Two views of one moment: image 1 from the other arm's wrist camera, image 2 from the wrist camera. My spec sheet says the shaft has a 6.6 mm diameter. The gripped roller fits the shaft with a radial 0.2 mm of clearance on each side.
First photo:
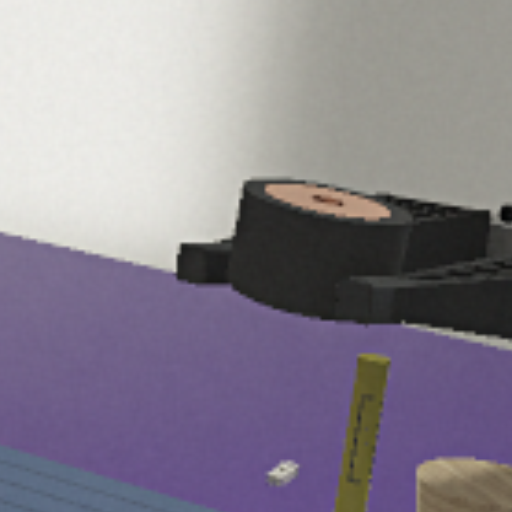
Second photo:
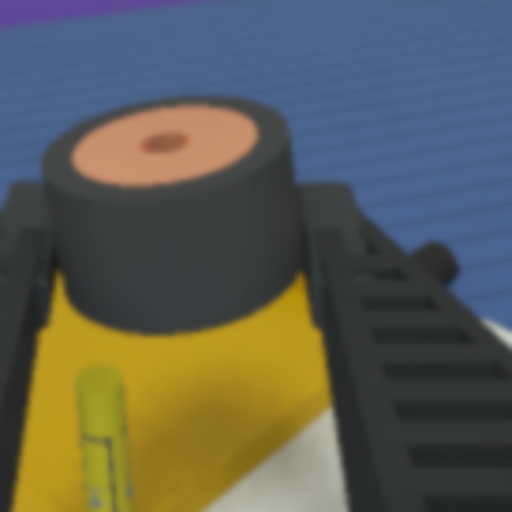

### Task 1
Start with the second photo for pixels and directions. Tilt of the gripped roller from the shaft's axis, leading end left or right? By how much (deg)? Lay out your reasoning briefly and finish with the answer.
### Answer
Leading end at (184,271)
10 mm back along its center line: (174,206)
If it were straight, that would be at (180,206)
The difference has a component of 6.0 px left
At about 7.27 px/mm, that's 6.0 / 7.27 = 0.8 mm
Its top leans asin(0.8 / 10) = 5° that way, so its leading end points right
So: right, 5 degrees
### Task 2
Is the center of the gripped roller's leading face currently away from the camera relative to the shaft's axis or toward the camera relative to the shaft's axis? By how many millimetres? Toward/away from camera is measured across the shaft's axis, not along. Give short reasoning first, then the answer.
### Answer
The second photo: leading end at (184,271), shaft at (99,377)
The first photo: leading end at (308,295), shaft at (374,357)
Let g be the gap along the axis, d the offset away from the second photo's camera, and s the offset to the right in the second photo
s ≈ 12.8 mm
In the second photo it looks 12.8 mm out along the axis: 0.83 g + 0.56 d - 0.02 s = 12.8
In the first photo it looks 10.2 mm out along the axis: 0.97 g - 0.19 d + 0.12 s = 10.2
Solving: g = 10.5 mm, d = 7.8 mm
So: away, 7.8 mm
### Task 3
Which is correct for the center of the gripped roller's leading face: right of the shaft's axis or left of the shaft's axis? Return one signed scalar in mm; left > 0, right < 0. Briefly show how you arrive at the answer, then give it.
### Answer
Leading end at (184,271), shaft at (99,377)
Gap along the axis ≈ 10.5 mm
Pushed straight on, it lands at (188,336)
Its miss has a component of 92.1 px right
Scale that way ≈ 7.21 px/mm
Offset = 92.1 / 7.21 = 12.8 mm
So: -12.8
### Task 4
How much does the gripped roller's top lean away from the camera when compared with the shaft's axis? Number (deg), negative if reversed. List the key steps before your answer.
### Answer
If it were straight, the gripped roller would be seen about 60° from end-on
It's seen about 61° from end-on
Its top leans 61 - 60 = 1° away from the camera, so its leading end points toward the camera
So: 1
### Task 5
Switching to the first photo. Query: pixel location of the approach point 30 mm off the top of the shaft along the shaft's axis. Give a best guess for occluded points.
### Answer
(398,210)
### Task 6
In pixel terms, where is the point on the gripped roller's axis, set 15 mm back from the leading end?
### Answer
(323,223)
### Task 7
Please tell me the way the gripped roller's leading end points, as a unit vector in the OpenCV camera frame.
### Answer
[-0.19, 0.91, 0.37]
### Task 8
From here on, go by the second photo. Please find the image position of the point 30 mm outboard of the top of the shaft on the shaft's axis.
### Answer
(81,175)
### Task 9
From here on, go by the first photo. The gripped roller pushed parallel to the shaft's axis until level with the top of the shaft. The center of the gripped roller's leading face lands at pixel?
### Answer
(301,346)
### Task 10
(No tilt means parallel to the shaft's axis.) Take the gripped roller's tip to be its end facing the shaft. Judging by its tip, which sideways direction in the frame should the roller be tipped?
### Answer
Right
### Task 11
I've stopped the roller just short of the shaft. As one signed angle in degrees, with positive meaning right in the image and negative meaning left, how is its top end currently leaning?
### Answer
3°
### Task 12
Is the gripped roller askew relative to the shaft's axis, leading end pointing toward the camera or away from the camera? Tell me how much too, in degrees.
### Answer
away, 3 degrees
